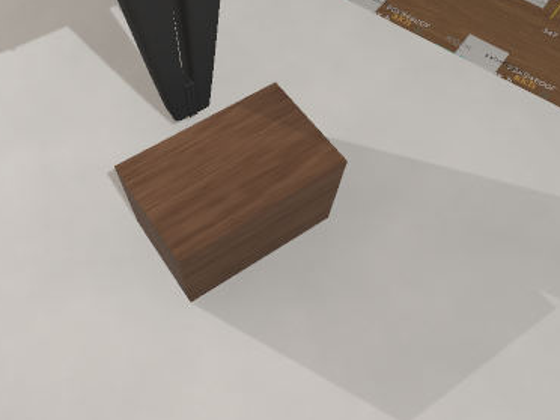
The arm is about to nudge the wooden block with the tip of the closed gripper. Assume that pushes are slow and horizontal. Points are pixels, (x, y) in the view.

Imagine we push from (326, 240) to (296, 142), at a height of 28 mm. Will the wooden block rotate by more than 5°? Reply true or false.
true
